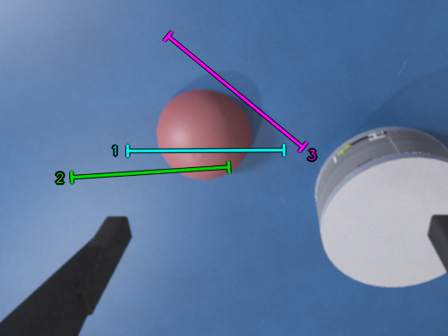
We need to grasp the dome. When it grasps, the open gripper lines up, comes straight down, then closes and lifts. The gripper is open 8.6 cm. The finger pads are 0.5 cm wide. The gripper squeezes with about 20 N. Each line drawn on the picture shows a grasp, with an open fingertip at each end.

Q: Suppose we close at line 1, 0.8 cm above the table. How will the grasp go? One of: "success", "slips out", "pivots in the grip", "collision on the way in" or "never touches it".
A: success
